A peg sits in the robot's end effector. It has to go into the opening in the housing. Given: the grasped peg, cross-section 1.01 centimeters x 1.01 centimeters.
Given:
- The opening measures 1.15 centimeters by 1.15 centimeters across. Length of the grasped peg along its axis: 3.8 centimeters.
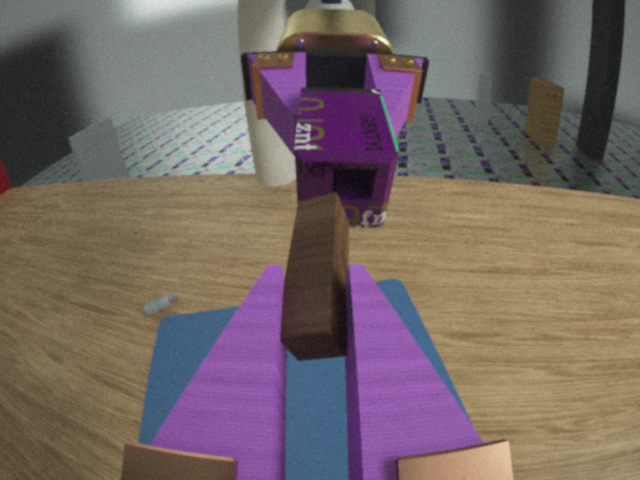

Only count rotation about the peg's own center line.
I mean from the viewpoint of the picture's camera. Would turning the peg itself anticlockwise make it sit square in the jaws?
No
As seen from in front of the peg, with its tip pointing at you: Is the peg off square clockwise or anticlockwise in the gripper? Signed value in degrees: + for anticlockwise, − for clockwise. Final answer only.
-21
